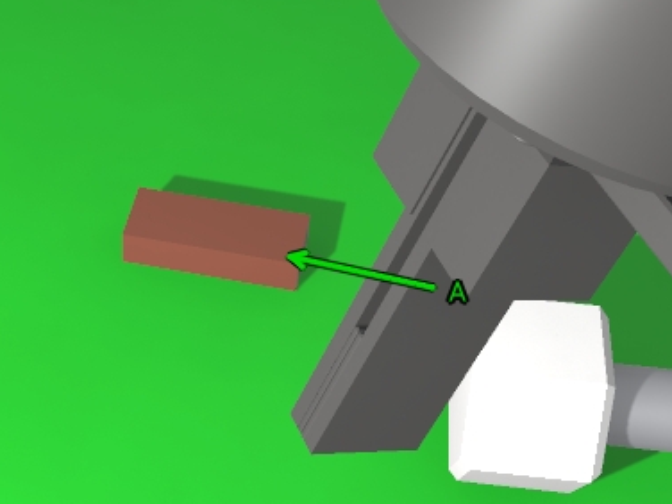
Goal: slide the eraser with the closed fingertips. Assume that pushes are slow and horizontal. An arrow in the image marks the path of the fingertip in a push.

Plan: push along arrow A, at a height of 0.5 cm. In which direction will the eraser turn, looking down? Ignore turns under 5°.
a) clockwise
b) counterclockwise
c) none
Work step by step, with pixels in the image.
The push goes from [433, 287] to [290, 256].
In the image, it goes mostly left.
The center of mass is at [216, 238].
The push's line passes through the center of mass.
Pushing left, through the center of mass, slides it with almost no turn.
Answer: c
